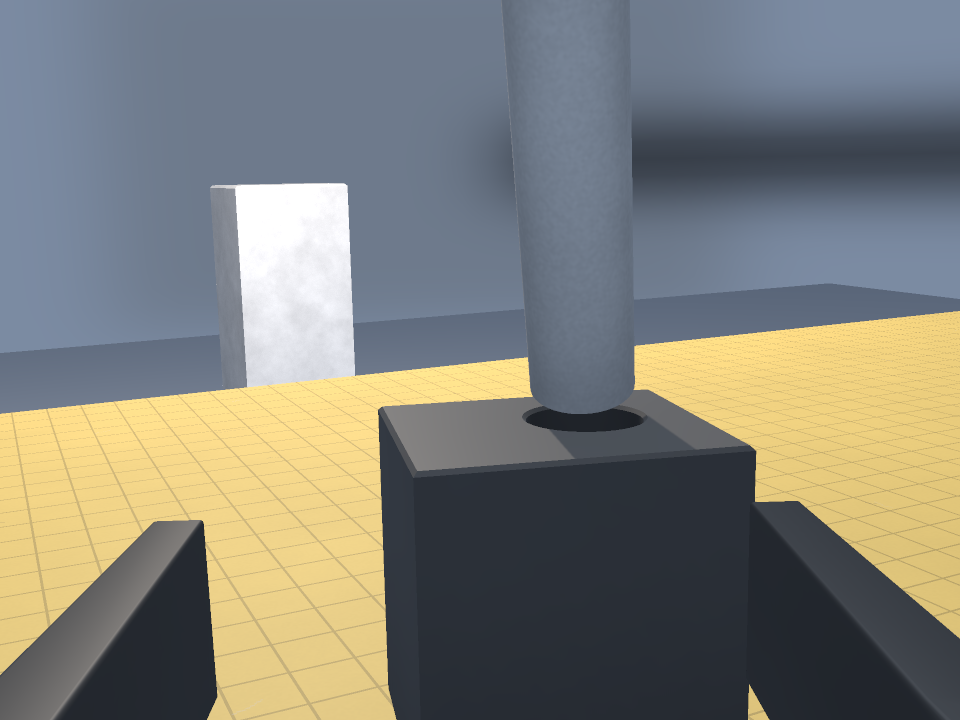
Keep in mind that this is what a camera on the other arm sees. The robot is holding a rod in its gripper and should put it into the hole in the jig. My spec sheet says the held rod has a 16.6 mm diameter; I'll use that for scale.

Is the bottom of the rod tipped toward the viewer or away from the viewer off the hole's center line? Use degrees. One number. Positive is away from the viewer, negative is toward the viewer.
21

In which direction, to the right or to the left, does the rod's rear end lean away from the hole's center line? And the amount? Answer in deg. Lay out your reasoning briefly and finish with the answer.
Bottom at [582, 384]
50 mm back along its center line: [568, 72]
If it were straight, that would be at [582, 59]
The difference has a component of 12.8 px to the left
At about 7.04 px/mm, that's 12.8 / 7.04 = 1.8 mm
Its rear end leans asin(1.8 / 50) = 2° that way, so its bottom points to the right
So: 2° left

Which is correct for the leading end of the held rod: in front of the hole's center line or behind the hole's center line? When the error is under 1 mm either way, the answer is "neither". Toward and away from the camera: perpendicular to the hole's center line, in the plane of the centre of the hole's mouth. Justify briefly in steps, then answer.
Bottom at [582, 384], hole at [584, 416]
Gap along the axis ≈ 4.3 mm
Pushed straight in, it lands at [582, 410]
Its miss has a component of 6.0 px away from the viewer
Scale that way ≈ 1.47 px/mm
Offset = 6.0 / 1.47 = 4.1 mm
So: Behind

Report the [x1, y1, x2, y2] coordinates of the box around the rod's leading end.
[530, 357, 634, 414]

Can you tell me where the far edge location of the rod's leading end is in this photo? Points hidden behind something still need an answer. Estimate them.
[581, 357]

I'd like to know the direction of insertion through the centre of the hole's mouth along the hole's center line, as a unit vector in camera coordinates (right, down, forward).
[0.02, 0.98, 0.18]

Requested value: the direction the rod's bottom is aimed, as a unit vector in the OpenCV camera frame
[0.09, 0.85, 0.52]

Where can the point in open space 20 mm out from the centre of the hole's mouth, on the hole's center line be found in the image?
[584, 289]

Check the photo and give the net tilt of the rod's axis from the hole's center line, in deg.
21
